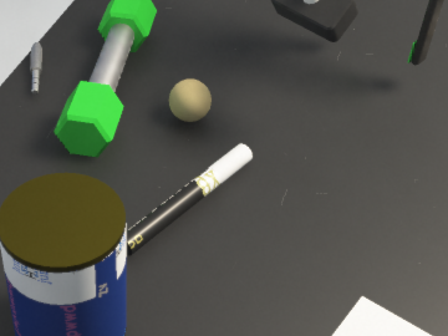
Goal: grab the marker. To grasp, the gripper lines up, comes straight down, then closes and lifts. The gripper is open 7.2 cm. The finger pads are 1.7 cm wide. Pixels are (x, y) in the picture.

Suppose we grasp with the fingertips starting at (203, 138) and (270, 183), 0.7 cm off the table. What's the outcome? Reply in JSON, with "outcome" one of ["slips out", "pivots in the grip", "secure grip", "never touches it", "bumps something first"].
{"outcome": "secure grip"}
